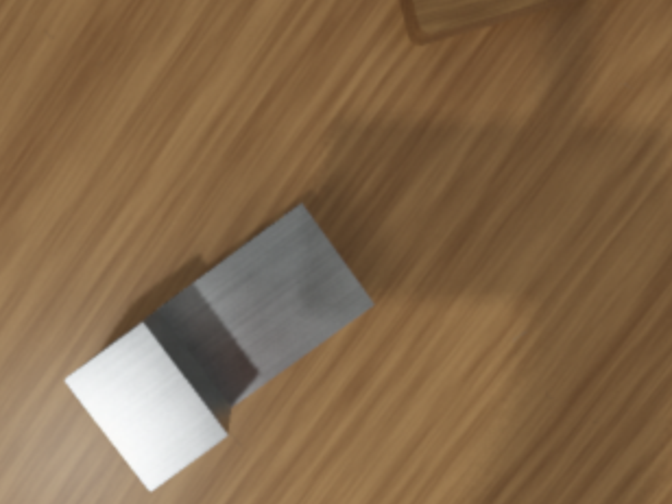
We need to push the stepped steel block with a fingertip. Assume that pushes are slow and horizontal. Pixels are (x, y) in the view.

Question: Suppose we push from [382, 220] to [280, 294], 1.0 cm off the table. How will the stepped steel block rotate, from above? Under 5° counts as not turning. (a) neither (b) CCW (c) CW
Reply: a
